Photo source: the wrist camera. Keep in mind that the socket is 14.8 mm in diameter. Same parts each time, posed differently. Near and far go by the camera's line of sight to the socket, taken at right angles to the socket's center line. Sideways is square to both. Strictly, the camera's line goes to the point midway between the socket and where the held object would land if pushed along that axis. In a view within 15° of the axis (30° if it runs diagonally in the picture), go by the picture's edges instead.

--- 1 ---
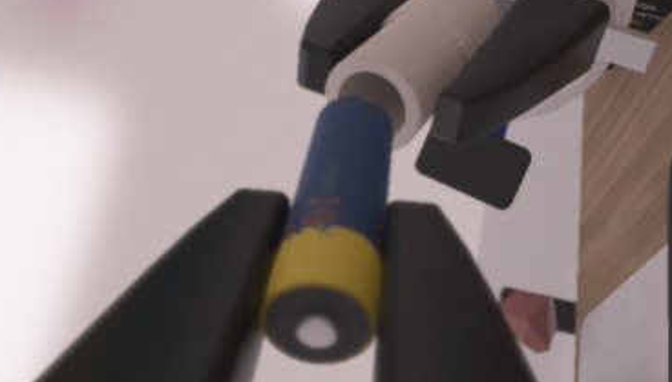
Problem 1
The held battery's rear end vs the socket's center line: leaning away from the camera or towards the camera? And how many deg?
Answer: 14° towards
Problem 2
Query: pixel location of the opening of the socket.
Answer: (371, 106)

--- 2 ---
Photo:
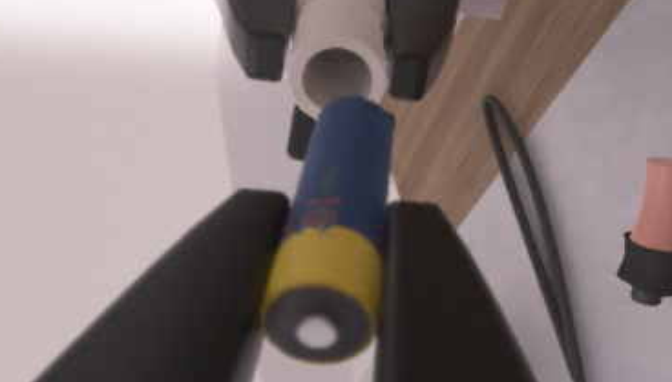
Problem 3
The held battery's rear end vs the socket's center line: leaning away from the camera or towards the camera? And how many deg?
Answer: 0°
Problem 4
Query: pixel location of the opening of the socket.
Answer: (337, 81)

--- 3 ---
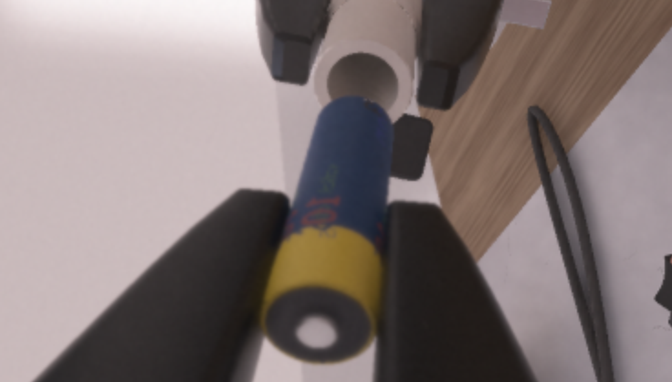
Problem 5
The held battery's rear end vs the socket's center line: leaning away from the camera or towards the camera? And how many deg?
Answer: 0°
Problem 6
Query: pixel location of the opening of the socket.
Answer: (362, 86)

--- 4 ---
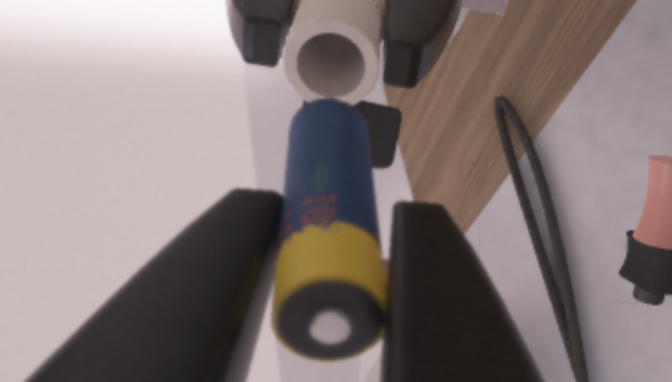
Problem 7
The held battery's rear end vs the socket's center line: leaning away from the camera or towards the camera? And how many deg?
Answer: 2° towards
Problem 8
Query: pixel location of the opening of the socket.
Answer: (330, 66)

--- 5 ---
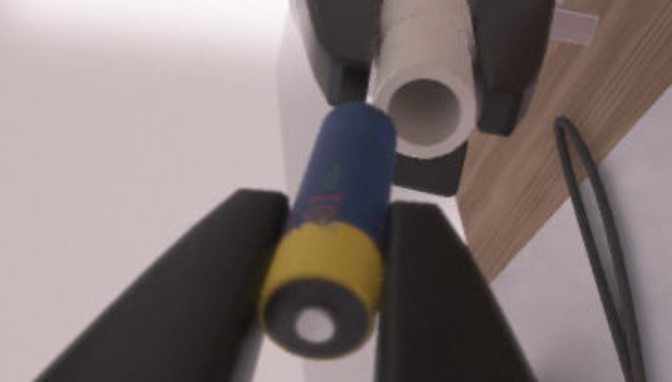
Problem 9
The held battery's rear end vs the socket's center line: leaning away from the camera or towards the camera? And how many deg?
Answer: 3° towards
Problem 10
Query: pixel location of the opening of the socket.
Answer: (424, 113)

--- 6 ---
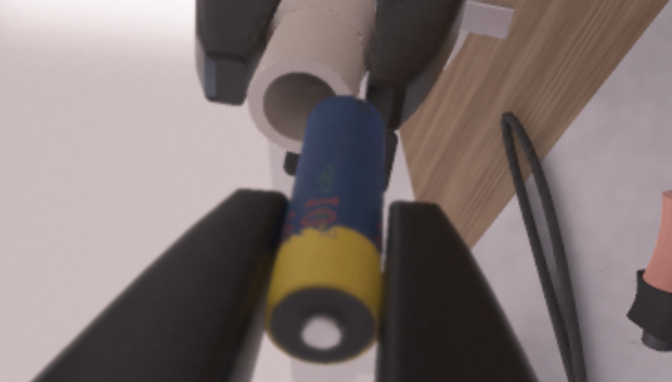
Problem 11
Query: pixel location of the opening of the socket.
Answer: (301, 108)

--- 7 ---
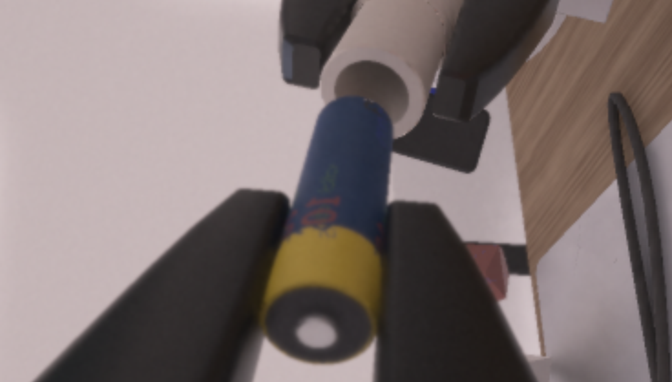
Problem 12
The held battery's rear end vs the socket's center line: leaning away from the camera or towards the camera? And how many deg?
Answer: 7° towards
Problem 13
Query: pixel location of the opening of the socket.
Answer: (371, 95)

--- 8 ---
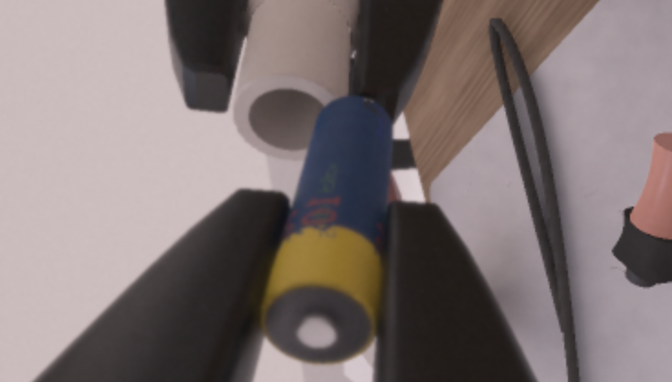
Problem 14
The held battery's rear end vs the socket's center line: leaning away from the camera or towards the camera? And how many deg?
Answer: 12° towards
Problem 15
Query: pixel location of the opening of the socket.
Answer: (289, 120)
